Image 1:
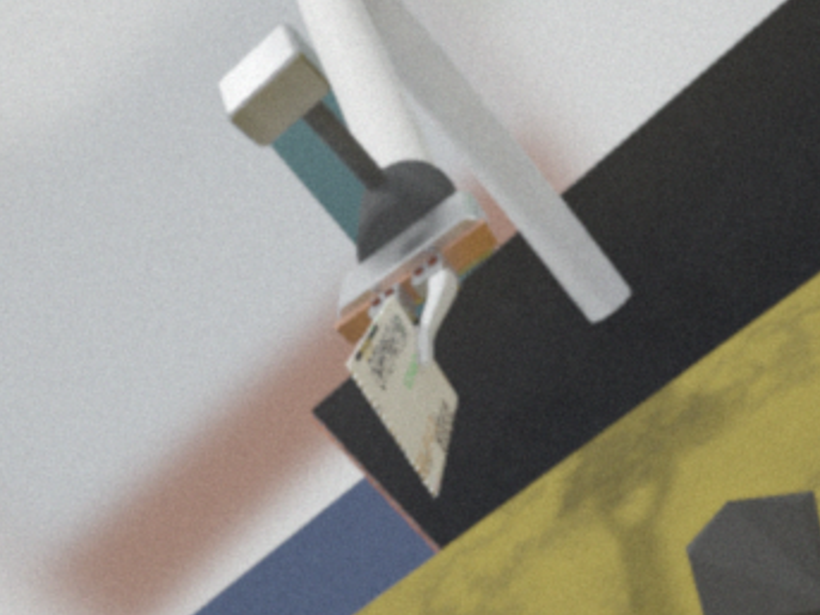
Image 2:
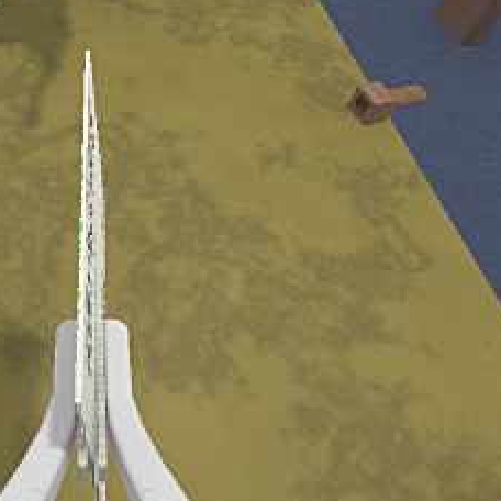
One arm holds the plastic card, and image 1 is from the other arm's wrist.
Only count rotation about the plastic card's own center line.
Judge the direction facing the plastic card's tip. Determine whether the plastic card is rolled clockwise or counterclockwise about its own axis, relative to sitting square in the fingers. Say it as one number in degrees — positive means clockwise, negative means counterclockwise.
4
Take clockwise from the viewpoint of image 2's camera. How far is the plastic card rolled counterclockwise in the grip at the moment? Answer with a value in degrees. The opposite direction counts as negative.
4
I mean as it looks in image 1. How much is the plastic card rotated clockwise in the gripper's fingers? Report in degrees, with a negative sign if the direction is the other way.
4
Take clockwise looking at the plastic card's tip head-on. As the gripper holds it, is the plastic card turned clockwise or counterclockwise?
clockwise
